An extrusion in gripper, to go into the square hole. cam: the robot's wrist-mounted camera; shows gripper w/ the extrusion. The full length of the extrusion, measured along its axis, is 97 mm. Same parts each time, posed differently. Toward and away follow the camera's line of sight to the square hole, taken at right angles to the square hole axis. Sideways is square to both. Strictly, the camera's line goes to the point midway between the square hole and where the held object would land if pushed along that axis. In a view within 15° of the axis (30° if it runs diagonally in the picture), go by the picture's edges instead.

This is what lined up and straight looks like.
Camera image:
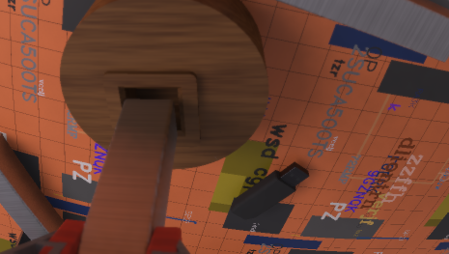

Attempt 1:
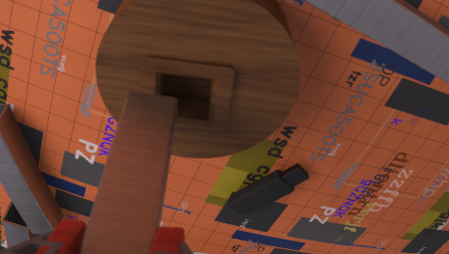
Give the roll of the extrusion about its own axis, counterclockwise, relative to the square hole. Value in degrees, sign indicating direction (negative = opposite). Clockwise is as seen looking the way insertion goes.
-0.9
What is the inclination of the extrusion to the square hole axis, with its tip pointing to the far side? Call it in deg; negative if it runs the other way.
-2.9
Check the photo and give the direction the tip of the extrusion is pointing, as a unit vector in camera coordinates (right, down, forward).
[0.03, -0.47, 0.88]
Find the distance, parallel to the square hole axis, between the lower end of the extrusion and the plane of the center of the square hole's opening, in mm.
12 mm

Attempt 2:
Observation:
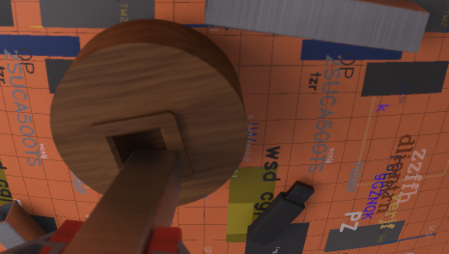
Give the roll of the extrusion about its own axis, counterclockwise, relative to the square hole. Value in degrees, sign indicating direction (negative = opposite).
-10.7
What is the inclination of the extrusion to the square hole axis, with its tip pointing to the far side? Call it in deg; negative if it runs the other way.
+17.0
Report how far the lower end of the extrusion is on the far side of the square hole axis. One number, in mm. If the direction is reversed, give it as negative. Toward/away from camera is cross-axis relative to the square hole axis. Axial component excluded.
+4
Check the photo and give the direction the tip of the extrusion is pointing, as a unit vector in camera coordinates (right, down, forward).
[0.03, -0.02, 1.00]
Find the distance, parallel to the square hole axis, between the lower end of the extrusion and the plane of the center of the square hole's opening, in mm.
5 mm

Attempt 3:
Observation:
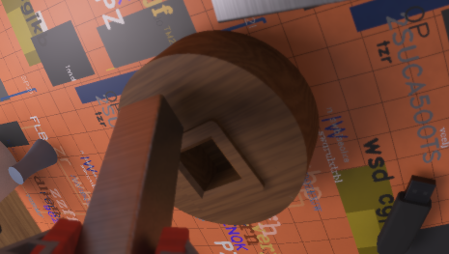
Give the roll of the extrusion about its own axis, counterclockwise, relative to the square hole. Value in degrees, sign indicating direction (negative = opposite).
-14.7
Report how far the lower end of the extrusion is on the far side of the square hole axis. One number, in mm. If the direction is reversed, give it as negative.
-9
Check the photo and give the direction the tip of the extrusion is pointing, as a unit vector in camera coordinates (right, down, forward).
[0.01, -0.43, 0.90]
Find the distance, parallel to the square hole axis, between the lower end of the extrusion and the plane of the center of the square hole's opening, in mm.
6 mm

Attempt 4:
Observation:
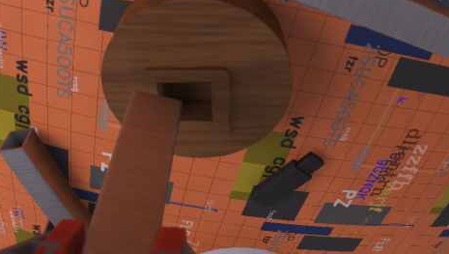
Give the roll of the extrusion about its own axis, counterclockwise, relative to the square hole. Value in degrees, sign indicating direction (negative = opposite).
-15.4
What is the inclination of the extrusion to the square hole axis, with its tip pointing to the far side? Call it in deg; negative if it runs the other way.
-2.6
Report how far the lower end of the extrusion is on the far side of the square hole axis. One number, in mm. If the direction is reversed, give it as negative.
-9
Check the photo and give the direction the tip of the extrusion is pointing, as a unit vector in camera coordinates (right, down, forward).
[0.04, -0.47, 0.88]
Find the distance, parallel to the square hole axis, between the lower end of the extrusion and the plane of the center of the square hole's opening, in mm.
21 mm

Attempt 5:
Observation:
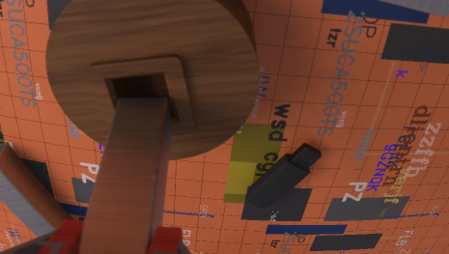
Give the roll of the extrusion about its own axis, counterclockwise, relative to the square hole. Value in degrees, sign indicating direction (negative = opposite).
-7.2
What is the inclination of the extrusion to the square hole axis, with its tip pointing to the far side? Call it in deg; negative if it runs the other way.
-0.1
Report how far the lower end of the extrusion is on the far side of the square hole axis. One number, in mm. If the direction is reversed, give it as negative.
+6
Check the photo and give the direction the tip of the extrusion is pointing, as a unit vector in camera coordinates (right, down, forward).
[-0.02, -0.44, 0.90]
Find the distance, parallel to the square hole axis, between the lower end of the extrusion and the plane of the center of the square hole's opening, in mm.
2 mm

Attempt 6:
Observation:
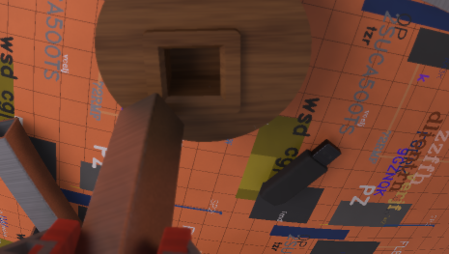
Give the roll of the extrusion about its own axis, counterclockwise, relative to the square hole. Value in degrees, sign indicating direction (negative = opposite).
+30.5
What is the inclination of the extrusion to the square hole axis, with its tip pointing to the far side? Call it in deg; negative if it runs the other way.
-3.9
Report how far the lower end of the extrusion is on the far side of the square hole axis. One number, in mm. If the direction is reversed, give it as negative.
+20
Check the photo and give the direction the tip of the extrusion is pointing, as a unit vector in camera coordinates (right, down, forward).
[0.01, -0.43, 0.90]
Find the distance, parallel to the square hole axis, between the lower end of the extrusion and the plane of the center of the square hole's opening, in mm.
7 mm

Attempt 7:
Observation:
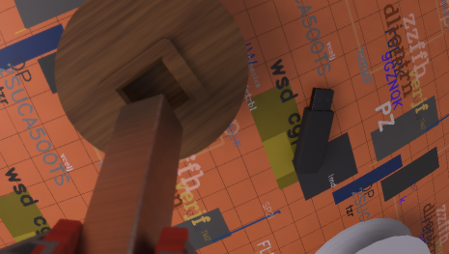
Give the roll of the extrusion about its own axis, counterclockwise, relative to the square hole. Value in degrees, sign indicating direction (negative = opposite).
-10.2
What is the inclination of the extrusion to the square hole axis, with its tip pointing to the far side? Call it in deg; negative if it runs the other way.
-16.8
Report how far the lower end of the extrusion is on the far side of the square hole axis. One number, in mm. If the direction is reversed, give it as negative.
+5
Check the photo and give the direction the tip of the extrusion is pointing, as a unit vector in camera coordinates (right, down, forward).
[0.01, -0.43, 0.90]
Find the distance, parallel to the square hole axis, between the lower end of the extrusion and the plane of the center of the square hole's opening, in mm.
15 mm
